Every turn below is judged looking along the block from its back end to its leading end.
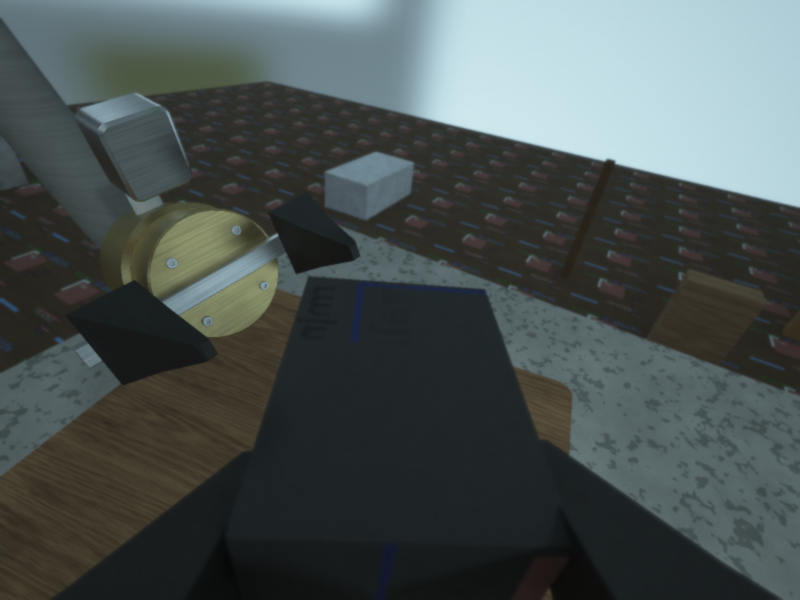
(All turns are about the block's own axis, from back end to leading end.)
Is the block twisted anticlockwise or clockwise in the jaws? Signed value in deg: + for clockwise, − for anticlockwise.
7
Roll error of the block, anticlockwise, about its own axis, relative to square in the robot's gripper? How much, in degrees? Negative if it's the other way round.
-7
